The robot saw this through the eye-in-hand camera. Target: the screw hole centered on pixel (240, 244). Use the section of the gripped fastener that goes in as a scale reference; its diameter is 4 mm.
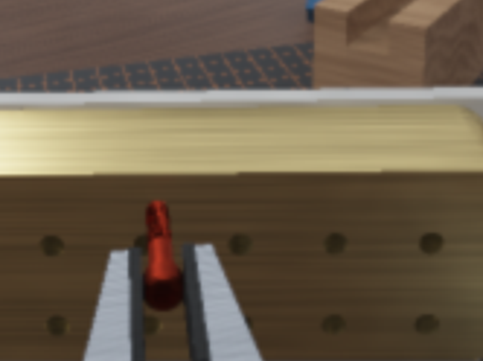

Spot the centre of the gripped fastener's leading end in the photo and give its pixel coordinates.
(157, 210)
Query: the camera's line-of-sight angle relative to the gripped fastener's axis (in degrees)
33
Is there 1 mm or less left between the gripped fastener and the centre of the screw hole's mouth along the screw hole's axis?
no
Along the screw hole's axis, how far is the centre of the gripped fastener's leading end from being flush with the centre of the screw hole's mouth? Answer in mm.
7.9 mm
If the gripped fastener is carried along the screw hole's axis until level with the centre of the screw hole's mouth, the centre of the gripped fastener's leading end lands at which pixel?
(159, 184)
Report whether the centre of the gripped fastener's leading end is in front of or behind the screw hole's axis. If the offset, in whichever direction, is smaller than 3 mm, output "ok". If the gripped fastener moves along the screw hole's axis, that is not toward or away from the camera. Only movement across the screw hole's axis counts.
in front
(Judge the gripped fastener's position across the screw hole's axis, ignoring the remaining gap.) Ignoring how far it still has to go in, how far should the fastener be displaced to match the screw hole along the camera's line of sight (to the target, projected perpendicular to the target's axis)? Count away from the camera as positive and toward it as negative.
+11.7 mm
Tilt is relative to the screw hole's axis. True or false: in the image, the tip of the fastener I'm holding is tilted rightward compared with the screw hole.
False
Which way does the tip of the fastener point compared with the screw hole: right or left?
Left
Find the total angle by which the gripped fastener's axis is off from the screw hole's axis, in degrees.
6
